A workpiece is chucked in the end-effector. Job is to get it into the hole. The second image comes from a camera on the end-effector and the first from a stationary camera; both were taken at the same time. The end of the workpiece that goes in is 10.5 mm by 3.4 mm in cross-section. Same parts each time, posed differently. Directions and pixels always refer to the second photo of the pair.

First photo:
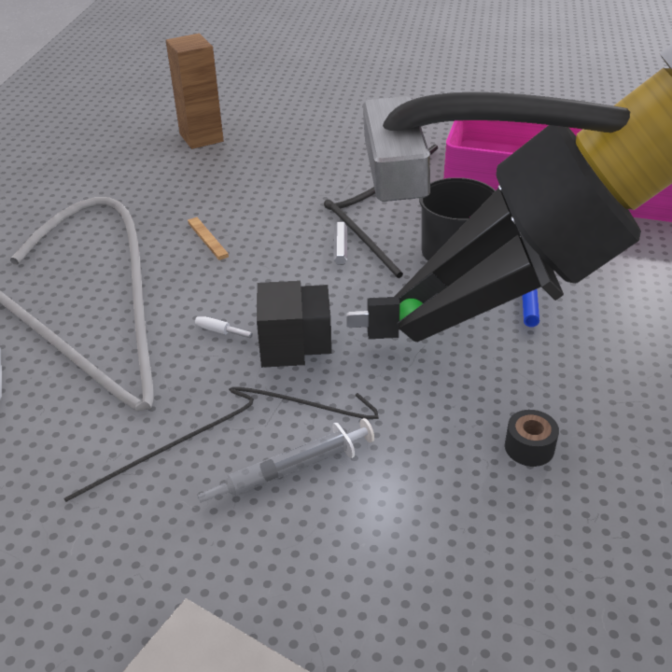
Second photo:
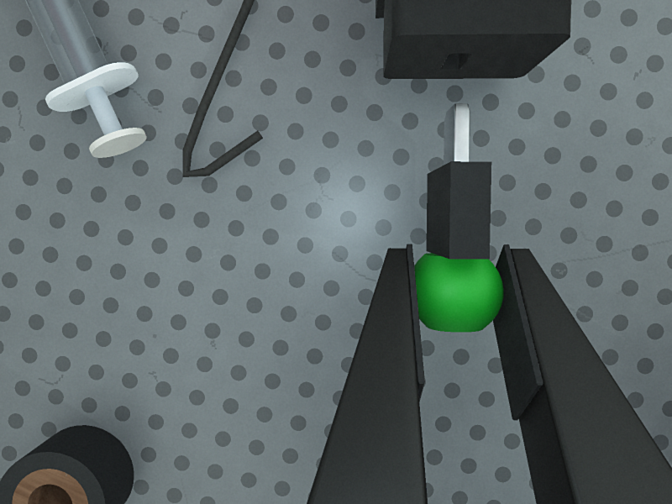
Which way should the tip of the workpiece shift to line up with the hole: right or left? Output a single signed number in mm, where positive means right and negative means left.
-0.5
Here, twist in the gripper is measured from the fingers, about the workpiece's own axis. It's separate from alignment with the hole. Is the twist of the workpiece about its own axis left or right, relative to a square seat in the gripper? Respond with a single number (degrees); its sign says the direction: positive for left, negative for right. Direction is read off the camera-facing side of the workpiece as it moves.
-2
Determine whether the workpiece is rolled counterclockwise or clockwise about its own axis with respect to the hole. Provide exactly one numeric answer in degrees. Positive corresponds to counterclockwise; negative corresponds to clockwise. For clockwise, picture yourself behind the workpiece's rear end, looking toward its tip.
-2
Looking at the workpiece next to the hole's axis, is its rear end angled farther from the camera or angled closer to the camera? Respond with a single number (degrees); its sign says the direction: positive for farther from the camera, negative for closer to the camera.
0
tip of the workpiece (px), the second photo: [456, 108]
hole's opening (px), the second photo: [455, 62]

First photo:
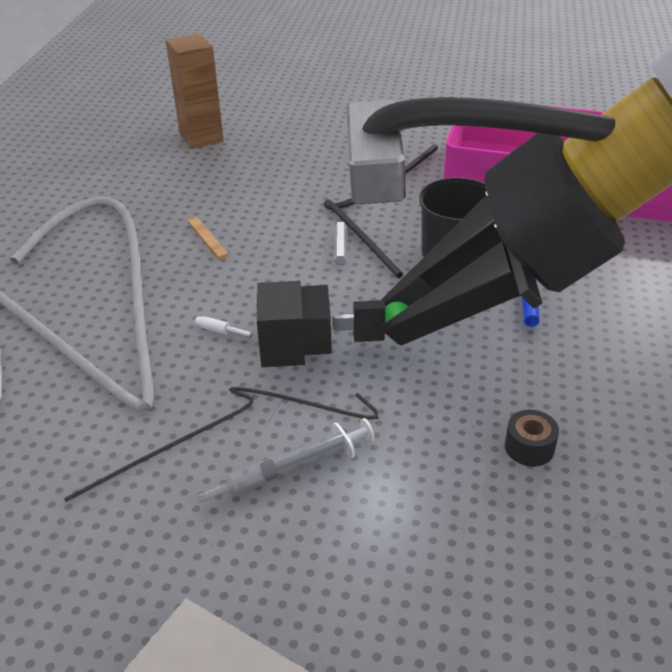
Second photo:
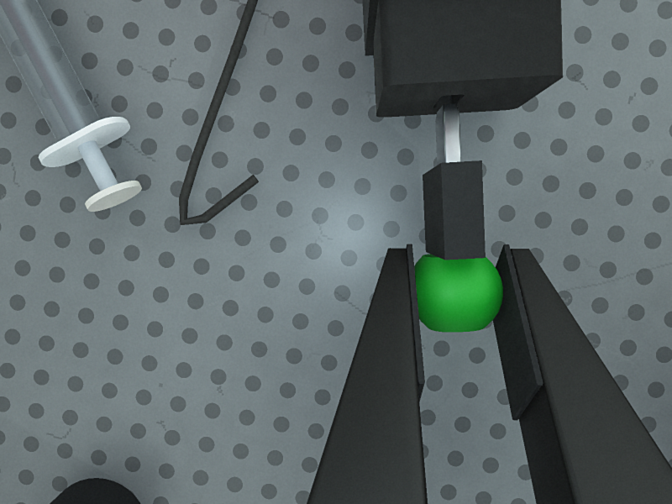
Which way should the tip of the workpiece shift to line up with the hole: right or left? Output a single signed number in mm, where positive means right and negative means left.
0.4
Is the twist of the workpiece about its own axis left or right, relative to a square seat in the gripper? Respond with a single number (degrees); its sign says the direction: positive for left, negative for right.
0
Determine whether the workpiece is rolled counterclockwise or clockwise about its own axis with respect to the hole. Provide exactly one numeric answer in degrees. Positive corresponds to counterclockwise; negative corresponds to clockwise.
0
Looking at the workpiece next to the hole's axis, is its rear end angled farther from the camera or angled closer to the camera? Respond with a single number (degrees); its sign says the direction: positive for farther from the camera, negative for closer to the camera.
0
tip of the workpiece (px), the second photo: [446, 108]
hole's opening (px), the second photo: [448, 101]

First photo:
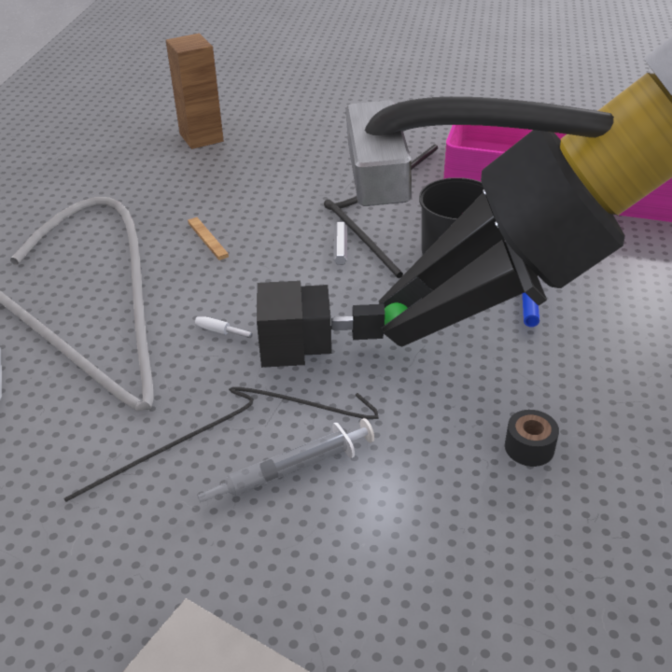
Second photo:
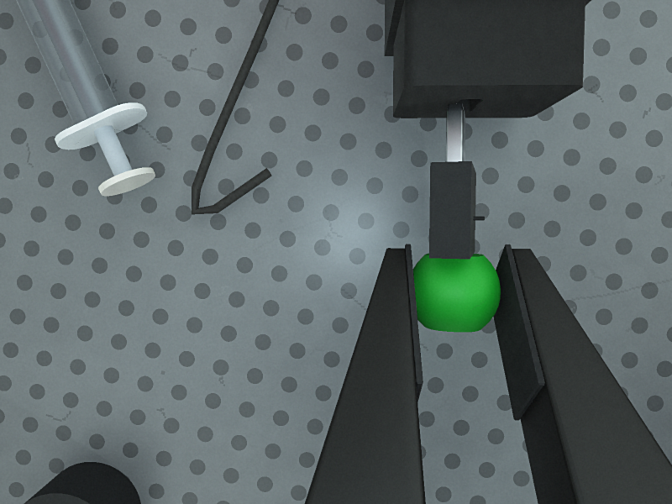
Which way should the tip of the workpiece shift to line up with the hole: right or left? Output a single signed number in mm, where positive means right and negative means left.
2.0
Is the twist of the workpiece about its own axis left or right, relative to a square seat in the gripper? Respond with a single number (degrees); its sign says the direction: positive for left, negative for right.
15
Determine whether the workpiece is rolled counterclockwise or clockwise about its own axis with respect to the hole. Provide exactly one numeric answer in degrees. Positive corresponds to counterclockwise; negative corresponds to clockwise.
15
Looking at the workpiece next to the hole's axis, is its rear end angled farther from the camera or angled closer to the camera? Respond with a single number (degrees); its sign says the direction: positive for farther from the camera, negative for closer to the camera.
0
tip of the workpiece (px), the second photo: [456, 108]
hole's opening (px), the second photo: [465, 105]

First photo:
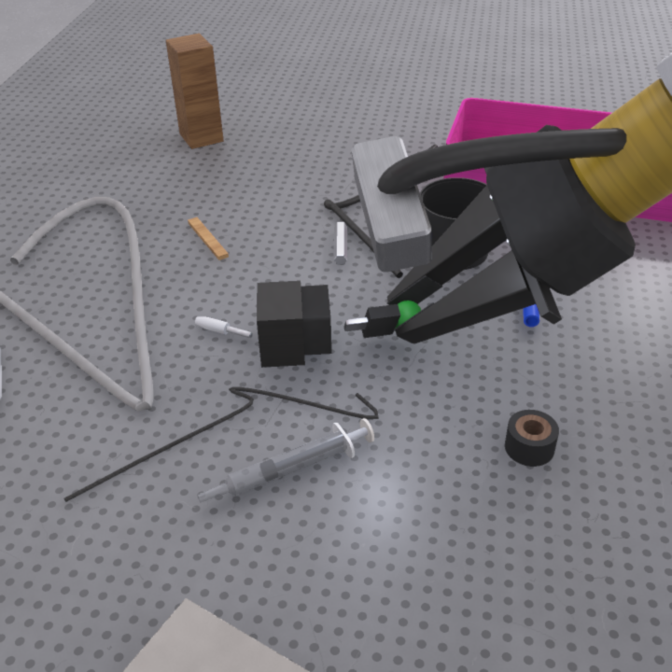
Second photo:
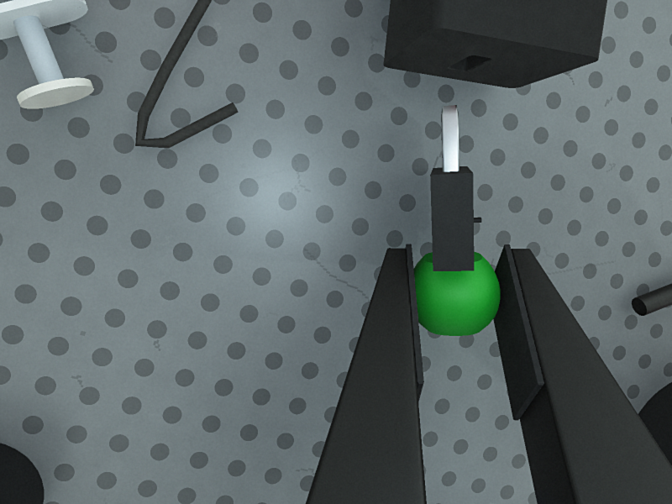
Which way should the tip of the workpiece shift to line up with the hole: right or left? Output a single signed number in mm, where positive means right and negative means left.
2.9
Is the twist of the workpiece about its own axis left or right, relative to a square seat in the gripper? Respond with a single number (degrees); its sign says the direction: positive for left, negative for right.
10
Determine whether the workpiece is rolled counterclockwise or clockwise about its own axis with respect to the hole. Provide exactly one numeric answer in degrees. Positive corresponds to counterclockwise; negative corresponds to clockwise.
24
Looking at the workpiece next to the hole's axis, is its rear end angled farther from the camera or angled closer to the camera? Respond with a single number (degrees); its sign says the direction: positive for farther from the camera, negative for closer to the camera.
8
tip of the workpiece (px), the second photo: [449, 106]
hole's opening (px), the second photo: [468, 63]

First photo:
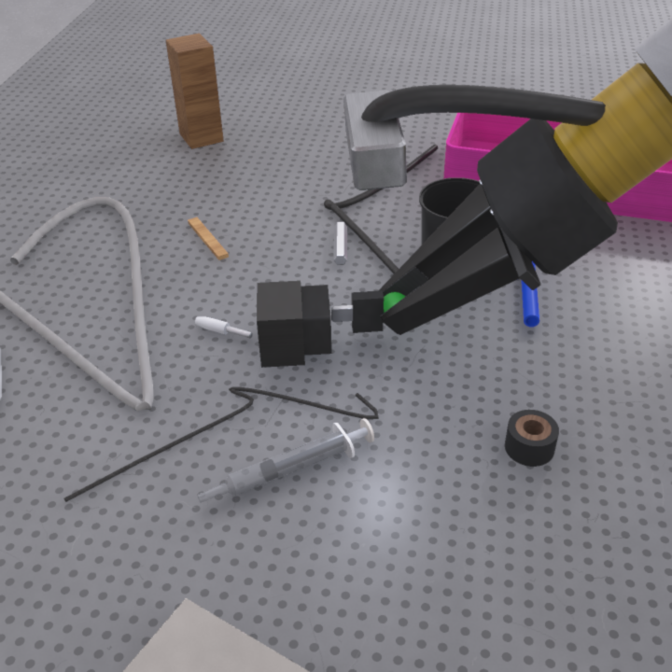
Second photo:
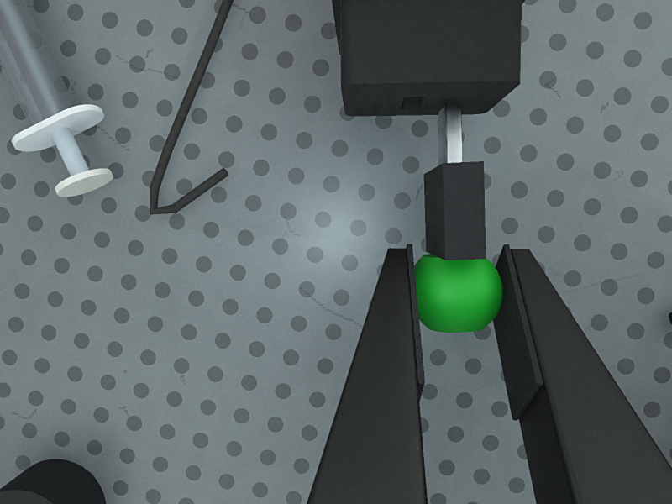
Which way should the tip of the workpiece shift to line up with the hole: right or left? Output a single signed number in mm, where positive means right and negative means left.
-7.8
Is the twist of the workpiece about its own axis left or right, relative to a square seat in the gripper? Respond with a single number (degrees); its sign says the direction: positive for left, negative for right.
0
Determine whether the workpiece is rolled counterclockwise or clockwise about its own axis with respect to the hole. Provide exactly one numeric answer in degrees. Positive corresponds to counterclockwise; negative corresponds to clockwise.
-1
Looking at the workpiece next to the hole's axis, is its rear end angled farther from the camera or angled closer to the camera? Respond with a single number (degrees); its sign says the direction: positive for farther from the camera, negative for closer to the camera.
1
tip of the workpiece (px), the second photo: [448, 108]
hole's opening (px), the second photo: [412, 103]
